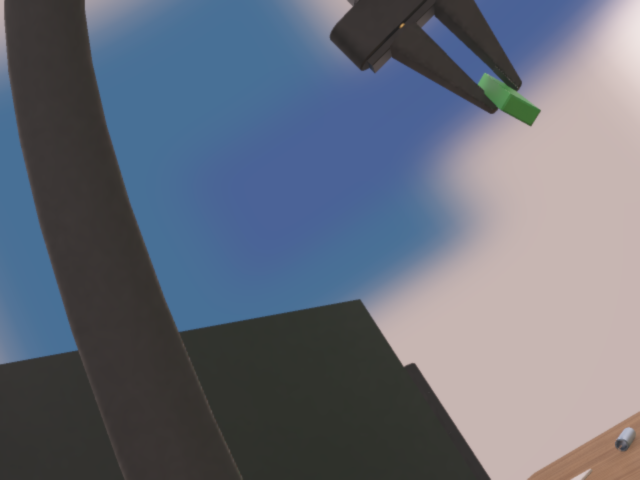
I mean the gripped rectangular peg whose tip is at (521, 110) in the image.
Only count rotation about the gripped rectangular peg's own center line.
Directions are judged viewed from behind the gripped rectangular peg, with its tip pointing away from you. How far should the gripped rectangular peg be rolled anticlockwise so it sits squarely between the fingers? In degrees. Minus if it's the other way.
+19

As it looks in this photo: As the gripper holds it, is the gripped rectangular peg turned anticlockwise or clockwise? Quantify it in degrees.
Anticlockwise, 19 deg

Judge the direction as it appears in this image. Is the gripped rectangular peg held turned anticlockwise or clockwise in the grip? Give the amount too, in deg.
Anticlockwise, 19 deg
